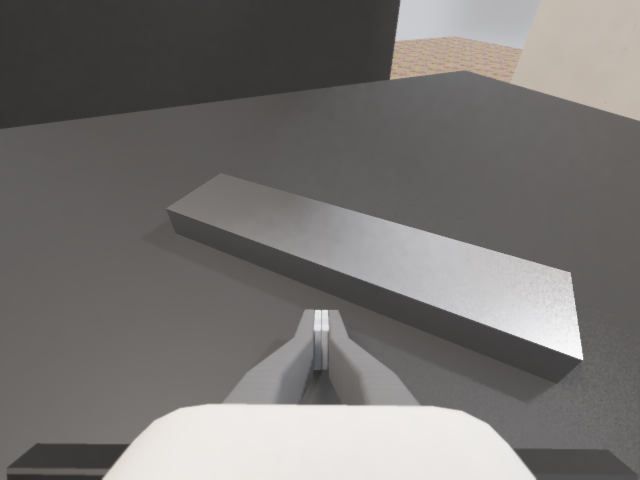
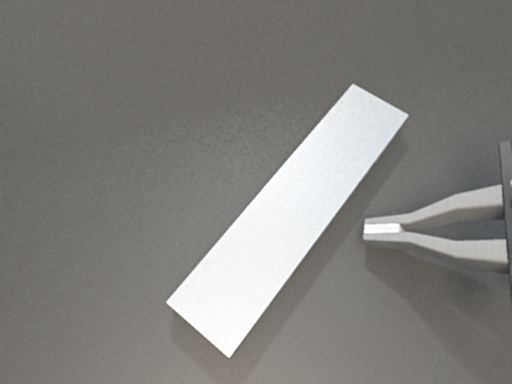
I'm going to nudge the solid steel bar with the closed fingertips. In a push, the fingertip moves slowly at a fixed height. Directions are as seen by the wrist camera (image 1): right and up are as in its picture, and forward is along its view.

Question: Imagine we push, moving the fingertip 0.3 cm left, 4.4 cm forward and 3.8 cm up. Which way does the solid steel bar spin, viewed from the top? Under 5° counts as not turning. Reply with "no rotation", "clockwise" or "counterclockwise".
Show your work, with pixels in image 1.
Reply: The push goes from (321, 327) to (315, 234).
In image 1, it goes mostly up.
The center of mass is at (343, 249).
The push's line passes left of the center of mass.
Pushing up, left of the center of mass, turns it clockwise.
Answer: clockwise

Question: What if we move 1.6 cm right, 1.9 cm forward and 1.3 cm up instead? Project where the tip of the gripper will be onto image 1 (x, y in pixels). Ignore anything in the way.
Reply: (355, 287)

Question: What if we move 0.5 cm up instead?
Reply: (321, 315)

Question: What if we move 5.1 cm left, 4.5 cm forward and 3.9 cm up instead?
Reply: (227, 231)
